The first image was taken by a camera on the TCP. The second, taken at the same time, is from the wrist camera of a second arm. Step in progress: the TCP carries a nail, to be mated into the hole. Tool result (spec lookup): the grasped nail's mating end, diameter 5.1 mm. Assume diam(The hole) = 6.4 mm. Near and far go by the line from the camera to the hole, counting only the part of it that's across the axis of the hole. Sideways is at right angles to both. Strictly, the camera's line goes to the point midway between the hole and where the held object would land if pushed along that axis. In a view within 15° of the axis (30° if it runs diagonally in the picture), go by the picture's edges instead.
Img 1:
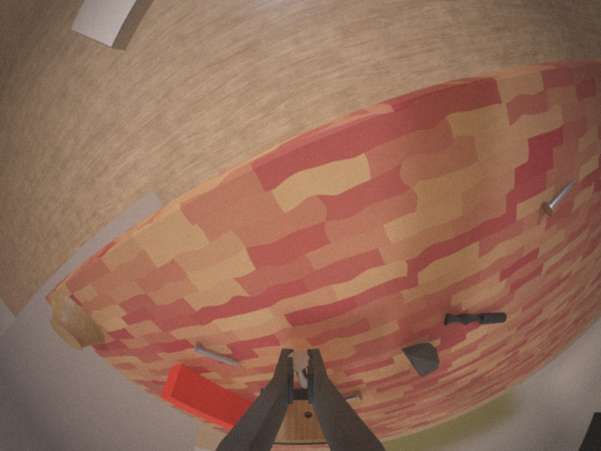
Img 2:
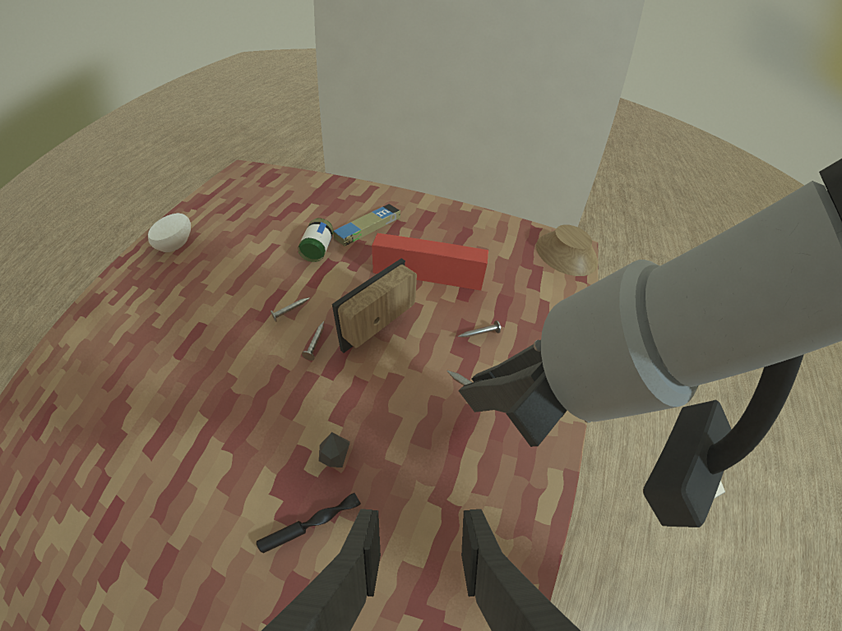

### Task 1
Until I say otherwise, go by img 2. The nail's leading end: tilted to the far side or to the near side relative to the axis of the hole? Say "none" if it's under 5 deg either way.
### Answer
none
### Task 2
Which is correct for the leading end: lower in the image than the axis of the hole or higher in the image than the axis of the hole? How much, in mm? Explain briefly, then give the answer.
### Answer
Leading end at [446, 370], hole at [377, 321]
Gap along the axis ≈ 68.5 mm
Pushed straight in, it lands at [377, 316]
Its miss has a component of 3.8 px toward the top of the picture
Scale that way ≈ 1.32 px/mm
Offset = 3.8 / 1.32 = 2.9 mm
Answer: 2.9 mm higher
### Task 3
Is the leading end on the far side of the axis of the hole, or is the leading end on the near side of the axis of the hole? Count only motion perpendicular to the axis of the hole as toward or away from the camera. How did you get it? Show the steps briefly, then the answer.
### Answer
Img 2: leading end at [446, 370], hole at [377, 321]
Img 1: leading end at [305, 388], hole at [308, 414]
Let g be the gap along the axis, d the offset away from img 2's camera, and s the offset downward in img 2
s ≈ -2.9 mm
In img 2 it looks 58.1 mm out along the axis: 0.87 g + 0.49 d = 58.1
In img 1 it looks 16.4 mm out along the axis: 0.3 g + 0.84 d + 0.45 s = 16.4
Solving: g = 68.7 mm, d = -3.5 mm
Answer: Near side
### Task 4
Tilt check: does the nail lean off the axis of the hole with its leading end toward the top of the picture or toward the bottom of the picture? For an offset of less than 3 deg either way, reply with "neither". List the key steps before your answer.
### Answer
Leading end at [446, 370]
10 mm back along its center line: [458, 378]
If it were straight, that would be at [458, 379]
The difference has a component of 1.3 px toward the top of the picture
At about 1.48 px/mm, that's 1.3 / 1.48 = 0.9 mm
Its rear end leans asin(0.9 / 10) = 5° that way, so its leading end points toward the bottom of the picture
Answer: Down
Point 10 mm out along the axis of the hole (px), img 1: [308, 410]
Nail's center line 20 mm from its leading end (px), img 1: [302, 375]
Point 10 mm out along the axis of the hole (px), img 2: [386, 328]
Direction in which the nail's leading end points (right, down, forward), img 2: [-0.79, -0.47, 0.40]
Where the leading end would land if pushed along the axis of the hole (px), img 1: [307, 418]
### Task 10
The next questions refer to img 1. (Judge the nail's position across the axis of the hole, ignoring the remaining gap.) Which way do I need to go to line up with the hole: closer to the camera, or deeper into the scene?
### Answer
Deeper into the scene.
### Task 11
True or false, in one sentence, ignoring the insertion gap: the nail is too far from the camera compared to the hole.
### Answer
False, it is not too far from the camera.
